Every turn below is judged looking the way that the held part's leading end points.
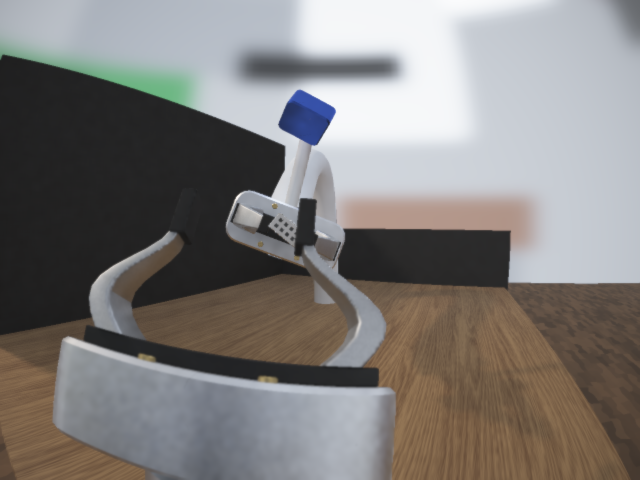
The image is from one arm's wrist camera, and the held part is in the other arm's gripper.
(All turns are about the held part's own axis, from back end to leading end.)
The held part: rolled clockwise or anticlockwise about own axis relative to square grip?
anticlockwise
